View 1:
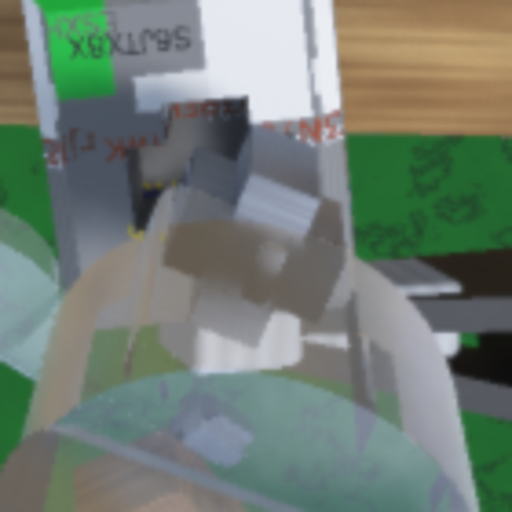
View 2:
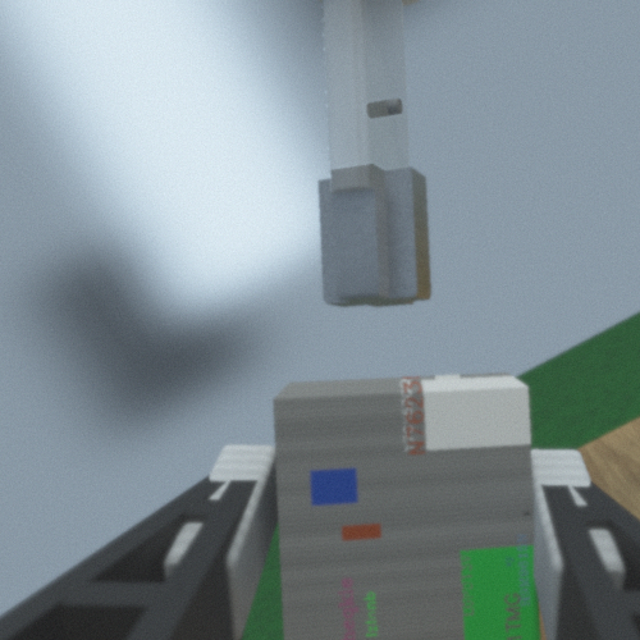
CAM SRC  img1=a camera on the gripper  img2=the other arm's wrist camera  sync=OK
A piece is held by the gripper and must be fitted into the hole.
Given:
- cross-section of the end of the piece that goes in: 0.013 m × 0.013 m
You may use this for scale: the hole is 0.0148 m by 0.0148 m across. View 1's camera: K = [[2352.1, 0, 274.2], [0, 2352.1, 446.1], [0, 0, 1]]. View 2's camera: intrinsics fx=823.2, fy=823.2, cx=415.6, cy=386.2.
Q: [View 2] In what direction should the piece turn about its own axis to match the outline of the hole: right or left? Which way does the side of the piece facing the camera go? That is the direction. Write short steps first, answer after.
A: Across its leading end, its midline runs from (335, 305) to (422, 298)
Matched to the hole, that would run from (330, 303) to (424, 300)
So it's rolled about 28° left
=> right
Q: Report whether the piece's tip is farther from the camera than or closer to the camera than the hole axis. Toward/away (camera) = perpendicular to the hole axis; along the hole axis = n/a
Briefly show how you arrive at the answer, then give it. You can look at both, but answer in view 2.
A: View 2: leading end at (377, 302), hole at (373, 380)
View 1: leading end at (255, 203), hole at (214, 182)
Let g be the gap along the axis, d the offset away from view 2's camera, and s the offset to the right in view 2
s ≈ 1.1 mm
In view 2 it looks 10.2 mm out along the axis: 1.0 g - 0.02 d = 10.2
In view 1 it looks 3.6 mm across the axis (right is positive): -0.99 d - 0.13 s = 3.6
Solving: g = 10.1 mm, d = -3.8 mm
=> closer
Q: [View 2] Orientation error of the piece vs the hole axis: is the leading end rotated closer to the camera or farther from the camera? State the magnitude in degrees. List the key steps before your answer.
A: Leading end at (377, 302)
30 mm back along its center line: (367, 72)
If it were straight, that would be at (366, 73)
The difference has a component of 1.0 px closer to the camera
At about 3.03 px/mm, that's 1.0 / 3.03 = 0.3 mm
Its back end leans asin(0.3 / 30) = 1° that way, so its leading end points farther from the camera
=> 1° farther
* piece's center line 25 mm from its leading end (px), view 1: (253, 299)
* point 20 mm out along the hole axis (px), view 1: (205, 252)
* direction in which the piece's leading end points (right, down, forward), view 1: [0.00, -0.38, 0.93]
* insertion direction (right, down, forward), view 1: [0.01, -0.38, 0.93]
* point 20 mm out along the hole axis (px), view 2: (366, 232)
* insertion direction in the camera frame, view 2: [0.05, 1.00, -0.01]
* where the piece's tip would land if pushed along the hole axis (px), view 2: (381, 379)
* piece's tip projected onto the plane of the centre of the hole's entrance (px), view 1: (257, 170)
